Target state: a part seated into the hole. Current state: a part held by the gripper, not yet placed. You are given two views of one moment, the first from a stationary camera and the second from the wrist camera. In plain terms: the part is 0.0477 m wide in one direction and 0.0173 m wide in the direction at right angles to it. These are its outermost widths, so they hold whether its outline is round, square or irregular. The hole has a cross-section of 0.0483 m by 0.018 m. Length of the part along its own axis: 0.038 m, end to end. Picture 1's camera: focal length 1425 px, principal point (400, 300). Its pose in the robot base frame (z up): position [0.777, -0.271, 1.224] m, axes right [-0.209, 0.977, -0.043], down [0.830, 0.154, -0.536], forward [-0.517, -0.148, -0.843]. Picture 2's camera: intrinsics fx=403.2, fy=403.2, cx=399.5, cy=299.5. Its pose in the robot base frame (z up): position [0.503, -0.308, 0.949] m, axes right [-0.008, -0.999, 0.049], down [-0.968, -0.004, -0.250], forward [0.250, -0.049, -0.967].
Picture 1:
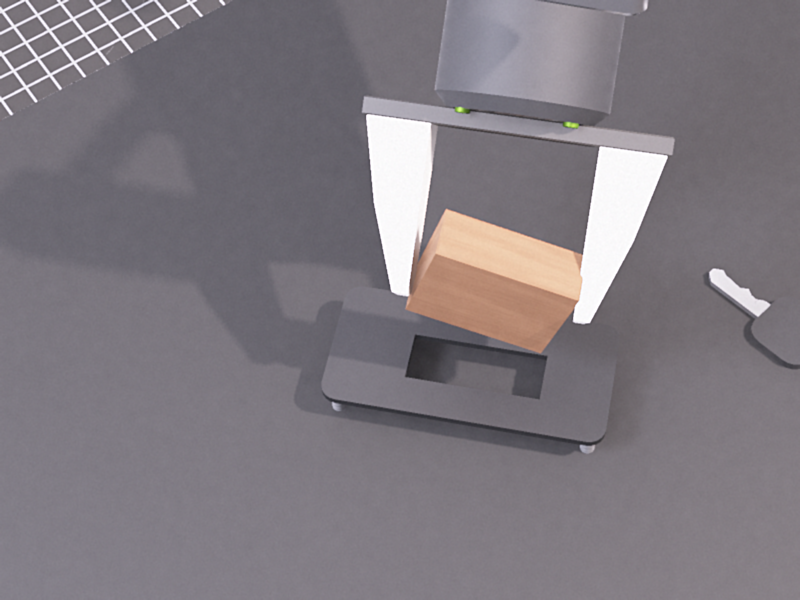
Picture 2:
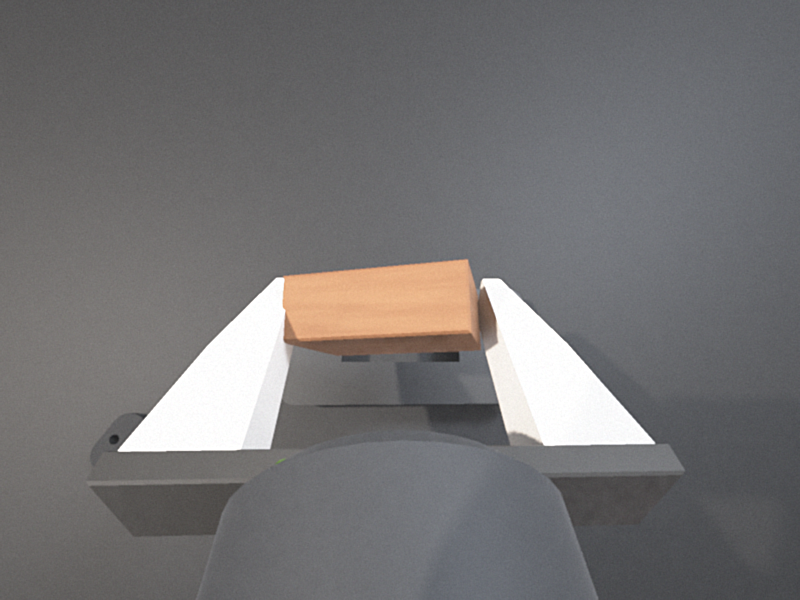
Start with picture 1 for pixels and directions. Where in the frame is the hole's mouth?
(476, 366)

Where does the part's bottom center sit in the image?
(477, 310)

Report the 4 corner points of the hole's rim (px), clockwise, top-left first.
(414, 334), (547, 355), (539, 399), (404, 377)

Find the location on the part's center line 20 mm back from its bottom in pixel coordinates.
(495, 281)

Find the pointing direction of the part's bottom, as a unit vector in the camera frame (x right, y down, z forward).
[-0.25, 0.48, 0.84]

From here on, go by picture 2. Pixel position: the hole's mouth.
(400, 340)

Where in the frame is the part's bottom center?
(405, 327)

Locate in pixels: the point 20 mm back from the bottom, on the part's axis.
(389, 315)

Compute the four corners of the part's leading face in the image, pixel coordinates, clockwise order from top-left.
(340, 307), (476, 298), (478, 348), (339, 354)

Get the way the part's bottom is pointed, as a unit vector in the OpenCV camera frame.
[0.25, 0.22, 0.94]

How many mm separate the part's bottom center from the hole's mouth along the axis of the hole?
35.5 mm

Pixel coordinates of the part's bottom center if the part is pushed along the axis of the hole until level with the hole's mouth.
(400, 342)

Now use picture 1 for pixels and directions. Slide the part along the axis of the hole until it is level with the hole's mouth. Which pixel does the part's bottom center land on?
(477, 363)

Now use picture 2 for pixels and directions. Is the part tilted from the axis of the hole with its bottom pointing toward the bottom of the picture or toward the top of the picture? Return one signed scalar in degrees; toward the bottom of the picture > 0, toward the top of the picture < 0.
-1

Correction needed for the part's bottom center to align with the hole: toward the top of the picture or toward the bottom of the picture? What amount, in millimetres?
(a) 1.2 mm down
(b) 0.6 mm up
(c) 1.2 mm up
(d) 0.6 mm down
c

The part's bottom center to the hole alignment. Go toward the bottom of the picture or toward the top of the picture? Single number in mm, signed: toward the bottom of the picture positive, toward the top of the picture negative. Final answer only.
-1.2

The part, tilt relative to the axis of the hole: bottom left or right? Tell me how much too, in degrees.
17° right
